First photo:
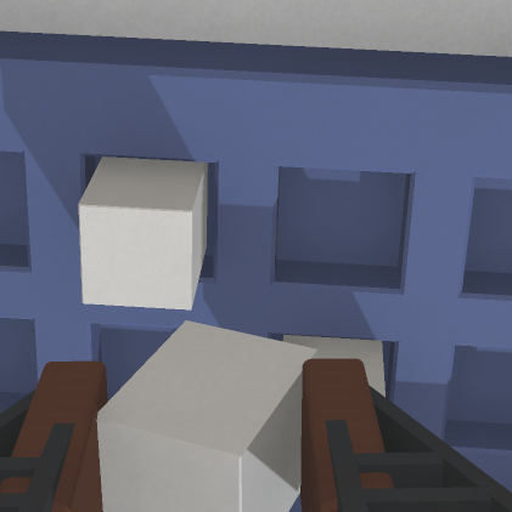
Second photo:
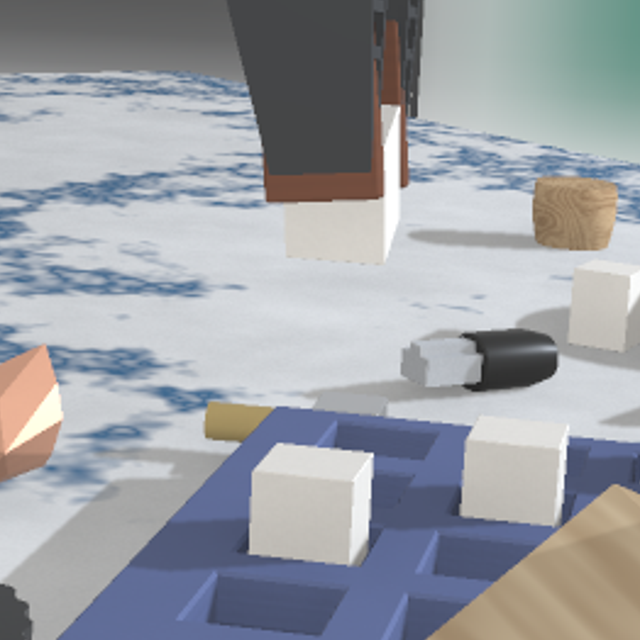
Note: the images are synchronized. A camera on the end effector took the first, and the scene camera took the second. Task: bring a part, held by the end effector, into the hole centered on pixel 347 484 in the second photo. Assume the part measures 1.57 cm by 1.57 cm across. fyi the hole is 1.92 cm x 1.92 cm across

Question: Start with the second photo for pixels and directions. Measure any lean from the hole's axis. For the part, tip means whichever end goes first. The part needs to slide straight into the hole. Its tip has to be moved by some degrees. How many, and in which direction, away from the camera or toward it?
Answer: 19 degrees, toward the camera.
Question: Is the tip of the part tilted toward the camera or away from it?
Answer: away
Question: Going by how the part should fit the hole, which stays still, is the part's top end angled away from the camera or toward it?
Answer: The top end is angled 19 degrees toward the camera.
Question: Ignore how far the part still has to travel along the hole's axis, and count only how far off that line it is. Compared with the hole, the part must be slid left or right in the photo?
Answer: Right
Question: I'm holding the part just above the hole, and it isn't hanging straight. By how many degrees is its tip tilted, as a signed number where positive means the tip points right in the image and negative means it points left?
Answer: 3°
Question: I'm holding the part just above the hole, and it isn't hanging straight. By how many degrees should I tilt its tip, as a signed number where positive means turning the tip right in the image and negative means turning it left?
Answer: -3°
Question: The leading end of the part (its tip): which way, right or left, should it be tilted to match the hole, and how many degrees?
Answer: Left, 3°
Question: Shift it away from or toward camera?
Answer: Away
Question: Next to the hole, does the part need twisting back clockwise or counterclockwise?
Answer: clockwise
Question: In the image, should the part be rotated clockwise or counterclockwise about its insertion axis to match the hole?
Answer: clockwise
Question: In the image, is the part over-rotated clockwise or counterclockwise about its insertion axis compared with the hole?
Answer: counterclockwise
